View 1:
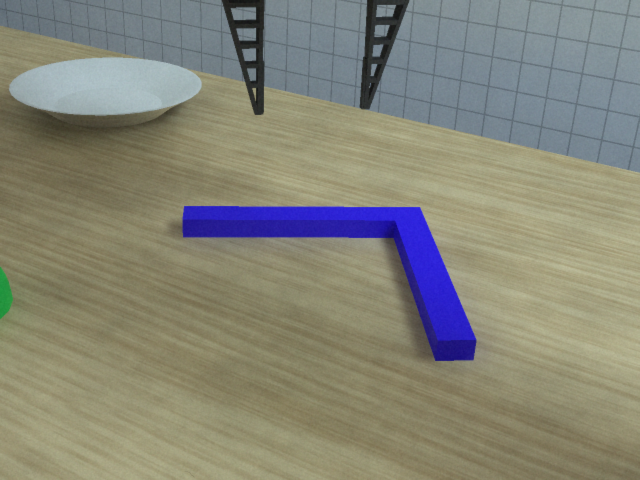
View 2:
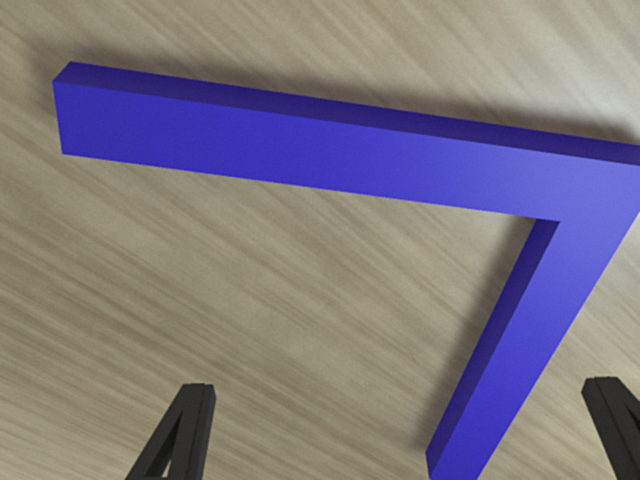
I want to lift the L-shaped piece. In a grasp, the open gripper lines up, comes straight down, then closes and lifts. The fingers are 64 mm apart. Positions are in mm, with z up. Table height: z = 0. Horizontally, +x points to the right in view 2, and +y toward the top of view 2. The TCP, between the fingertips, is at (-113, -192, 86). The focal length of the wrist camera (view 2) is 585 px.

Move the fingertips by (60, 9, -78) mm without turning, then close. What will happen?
A finger hits the L-shaped piece on the way in.

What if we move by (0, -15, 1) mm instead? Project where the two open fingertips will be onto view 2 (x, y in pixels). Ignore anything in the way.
(223, 442) and (562, 437)

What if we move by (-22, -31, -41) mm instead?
(168, 337) and (411, 332)

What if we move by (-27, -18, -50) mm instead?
(148, 276) and (393, 271)
